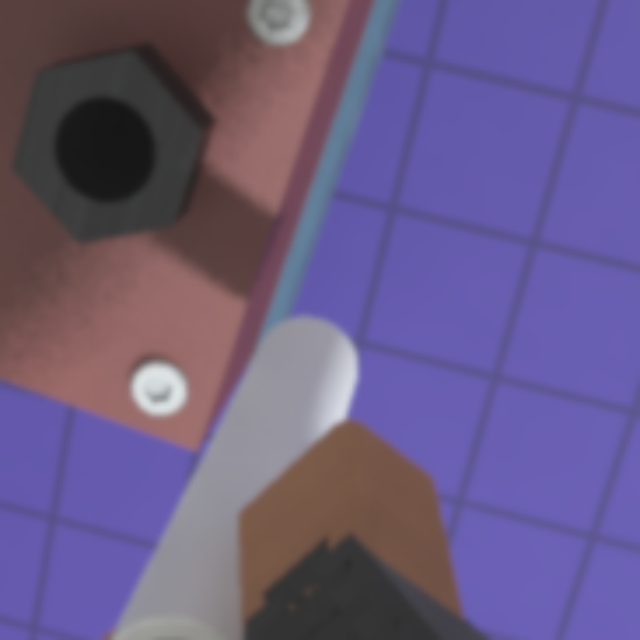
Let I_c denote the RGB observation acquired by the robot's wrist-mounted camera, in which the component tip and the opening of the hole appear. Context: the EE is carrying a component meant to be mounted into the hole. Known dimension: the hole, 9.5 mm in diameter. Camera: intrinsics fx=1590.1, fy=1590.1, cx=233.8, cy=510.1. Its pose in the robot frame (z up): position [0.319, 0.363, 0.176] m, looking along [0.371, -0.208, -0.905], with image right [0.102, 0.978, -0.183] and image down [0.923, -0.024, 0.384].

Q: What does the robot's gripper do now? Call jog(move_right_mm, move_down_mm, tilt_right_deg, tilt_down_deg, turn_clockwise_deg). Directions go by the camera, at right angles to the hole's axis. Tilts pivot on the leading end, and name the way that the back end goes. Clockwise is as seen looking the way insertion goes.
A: jog(-20.2, -15.5, -1, 0, 0)
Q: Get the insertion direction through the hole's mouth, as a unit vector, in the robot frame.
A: [0.00, 0.00, -1.00]
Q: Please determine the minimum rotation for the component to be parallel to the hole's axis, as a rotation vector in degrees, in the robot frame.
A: [1, 0, 0]
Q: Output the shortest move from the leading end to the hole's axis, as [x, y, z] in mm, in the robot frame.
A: [-17.5, -18.5, 0.0]
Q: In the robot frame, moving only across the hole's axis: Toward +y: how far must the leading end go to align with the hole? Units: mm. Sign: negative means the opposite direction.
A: -18.5
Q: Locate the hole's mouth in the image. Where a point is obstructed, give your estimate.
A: (104, 150)
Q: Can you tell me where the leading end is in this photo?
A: (306, 366)
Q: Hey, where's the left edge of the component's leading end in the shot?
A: (256, 363)
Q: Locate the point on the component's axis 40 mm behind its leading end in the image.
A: (229, 559)
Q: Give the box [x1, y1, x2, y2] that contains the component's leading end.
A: [256, 316, 357, 414]
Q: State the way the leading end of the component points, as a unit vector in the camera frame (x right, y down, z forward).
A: [0.16, -0.38, 0.91]
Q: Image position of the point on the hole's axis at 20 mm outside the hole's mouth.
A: (39, 195)
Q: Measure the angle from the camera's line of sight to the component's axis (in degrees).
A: 19°
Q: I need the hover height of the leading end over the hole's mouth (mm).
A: 11.4 mm
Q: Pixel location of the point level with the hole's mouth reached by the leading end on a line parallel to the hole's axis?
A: (324, 328)
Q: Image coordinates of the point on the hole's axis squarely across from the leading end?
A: (69, 174)
